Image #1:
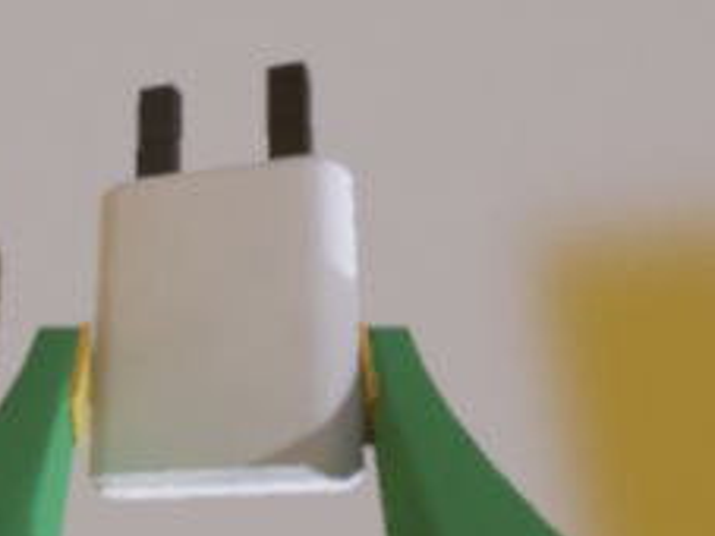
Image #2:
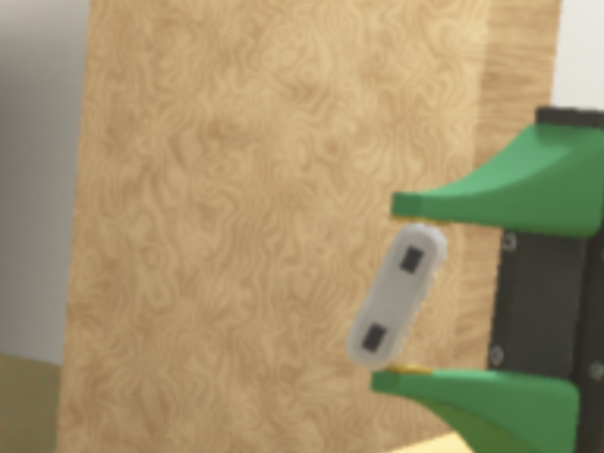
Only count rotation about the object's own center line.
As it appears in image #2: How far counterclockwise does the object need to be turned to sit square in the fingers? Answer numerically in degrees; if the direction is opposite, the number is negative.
+19
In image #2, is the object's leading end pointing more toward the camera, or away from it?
Toward
